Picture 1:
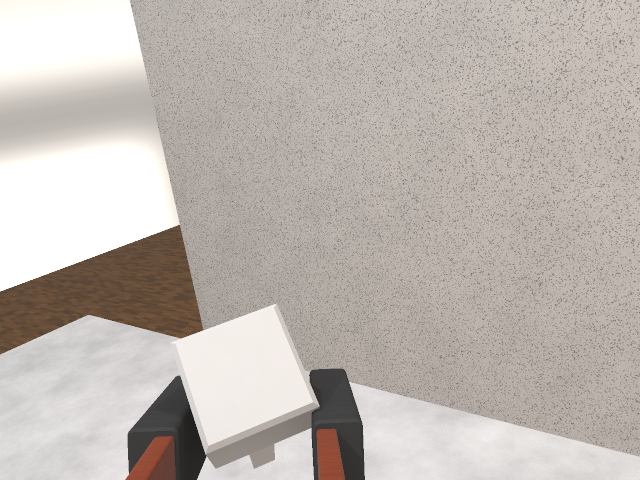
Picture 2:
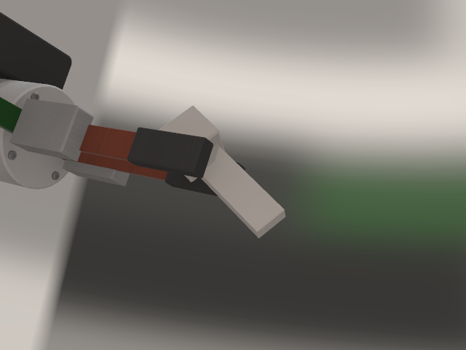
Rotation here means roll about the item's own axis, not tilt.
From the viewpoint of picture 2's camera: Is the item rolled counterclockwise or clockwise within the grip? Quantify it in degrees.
clockwise, 20.4°
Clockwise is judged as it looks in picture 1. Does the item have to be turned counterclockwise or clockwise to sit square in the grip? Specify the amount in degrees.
clockwise, 20.4°
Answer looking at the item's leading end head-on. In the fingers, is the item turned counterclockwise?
no
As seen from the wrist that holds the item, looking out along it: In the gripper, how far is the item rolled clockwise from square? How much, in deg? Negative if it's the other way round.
-20.4
